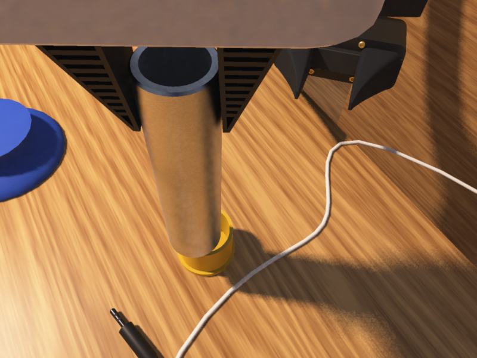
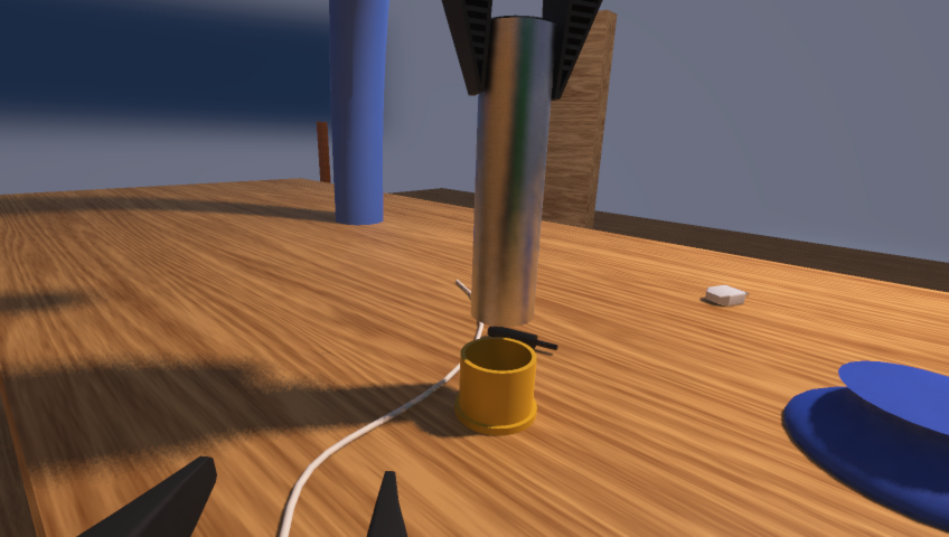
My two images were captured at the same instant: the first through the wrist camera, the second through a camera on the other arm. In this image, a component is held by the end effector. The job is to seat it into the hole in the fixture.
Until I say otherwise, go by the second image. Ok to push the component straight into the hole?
No. Shift the component 1 mm to the left and 11 mm toward the viewer. Then guide it straight in.

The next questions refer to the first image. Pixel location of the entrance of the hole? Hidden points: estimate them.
[205, 229]

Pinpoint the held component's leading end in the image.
[194, 233]

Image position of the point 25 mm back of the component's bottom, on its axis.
[192, 211]

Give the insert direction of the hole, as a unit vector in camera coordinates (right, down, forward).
[-0.04, 0.57, 0.82]

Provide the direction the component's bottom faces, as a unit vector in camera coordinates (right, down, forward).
[-0.04, 0.57, 0.82]

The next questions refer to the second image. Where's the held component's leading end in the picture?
[502, 313]

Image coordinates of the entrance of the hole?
[498, 353]

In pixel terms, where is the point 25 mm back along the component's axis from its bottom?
[505, 262]

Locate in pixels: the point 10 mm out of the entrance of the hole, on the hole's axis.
[499, 333]

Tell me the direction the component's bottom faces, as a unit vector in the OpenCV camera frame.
[-0.03, 0.96, 0.29]

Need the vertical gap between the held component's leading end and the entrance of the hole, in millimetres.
15 mm

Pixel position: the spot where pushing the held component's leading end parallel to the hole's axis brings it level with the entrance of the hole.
[500, 342]

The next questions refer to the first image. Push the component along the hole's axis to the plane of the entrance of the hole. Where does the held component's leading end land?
[196, 244]

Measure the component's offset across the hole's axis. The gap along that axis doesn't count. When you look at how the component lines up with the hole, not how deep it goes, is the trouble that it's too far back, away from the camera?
No
